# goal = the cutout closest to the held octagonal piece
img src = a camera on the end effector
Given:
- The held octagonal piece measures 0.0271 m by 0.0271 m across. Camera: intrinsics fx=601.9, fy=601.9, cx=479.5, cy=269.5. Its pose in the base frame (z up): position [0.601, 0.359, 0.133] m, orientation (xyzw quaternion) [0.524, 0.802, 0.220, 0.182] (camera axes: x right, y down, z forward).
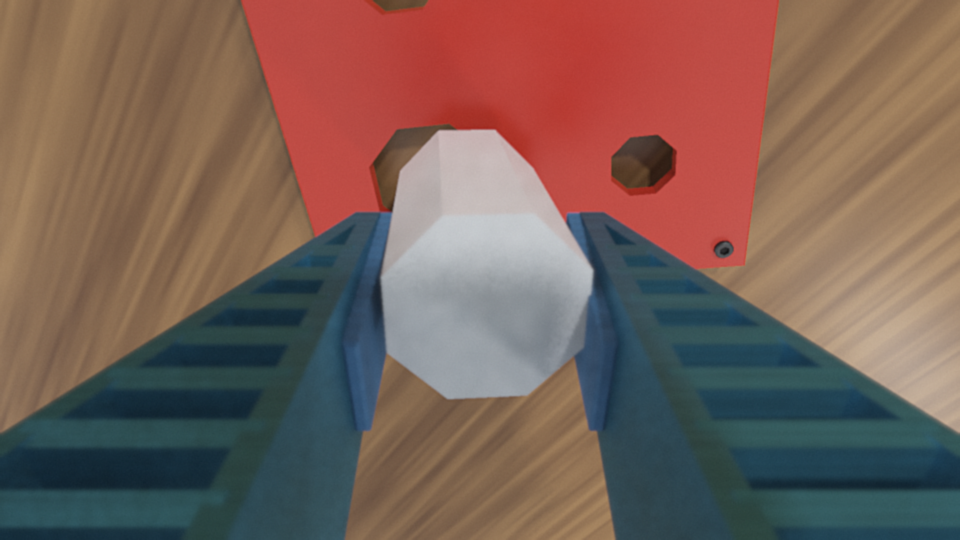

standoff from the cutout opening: 10 mm
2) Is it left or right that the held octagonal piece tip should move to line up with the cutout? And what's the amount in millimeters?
8 mm left
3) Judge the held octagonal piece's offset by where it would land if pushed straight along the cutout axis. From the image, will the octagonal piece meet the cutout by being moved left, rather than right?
Yes
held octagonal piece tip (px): (467, 195)
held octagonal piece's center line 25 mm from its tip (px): (475, 240)
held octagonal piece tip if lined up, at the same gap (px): (427, 206)
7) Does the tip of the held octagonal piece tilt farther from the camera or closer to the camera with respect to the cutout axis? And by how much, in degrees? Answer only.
10° farther
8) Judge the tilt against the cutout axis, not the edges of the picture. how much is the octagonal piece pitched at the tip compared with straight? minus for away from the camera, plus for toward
-10°
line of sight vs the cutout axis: 26°
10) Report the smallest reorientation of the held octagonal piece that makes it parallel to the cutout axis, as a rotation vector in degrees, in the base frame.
[4, 11, 0]
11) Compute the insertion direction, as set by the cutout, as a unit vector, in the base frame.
[0.00, 0.00, -1.00]
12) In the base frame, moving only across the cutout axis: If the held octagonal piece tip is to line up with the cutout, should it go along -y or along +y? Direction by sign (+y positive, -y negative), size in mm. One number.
-7
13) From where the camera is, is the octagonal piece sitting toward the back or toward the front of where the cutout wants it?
front
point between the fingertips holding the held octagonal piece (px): (480, 250)
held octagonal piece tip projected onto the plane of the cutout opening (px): (471, 175)
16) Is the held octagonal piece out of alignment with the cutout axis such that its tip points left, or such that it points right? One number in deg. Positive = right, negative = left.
-5
